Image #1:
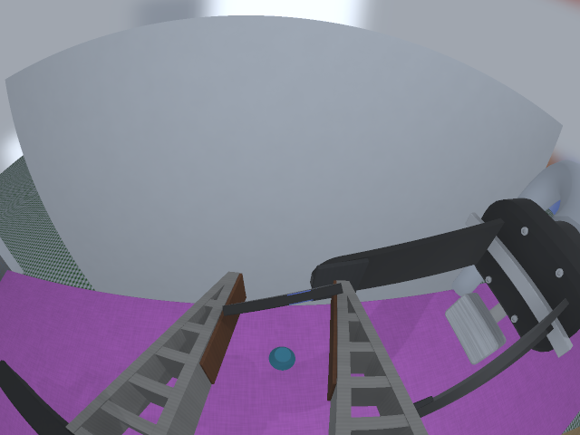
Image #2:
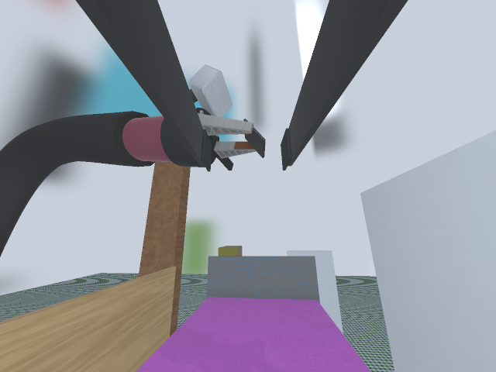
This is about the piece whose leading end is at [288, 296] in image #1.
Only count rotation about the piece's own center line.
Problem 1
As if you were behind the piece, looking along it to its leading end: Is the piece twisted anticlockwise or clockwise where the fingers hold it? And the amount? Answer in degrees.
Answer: 16.3 deg anticlockwise

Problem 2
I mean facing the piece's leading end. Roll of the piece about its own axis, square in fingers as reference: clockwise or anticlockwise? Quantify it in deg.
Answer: 16.3 deg clockwise

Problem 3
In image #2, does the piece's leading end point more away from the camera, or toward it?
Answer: toward

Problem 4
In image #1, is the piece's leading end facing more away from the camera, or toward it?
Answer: away
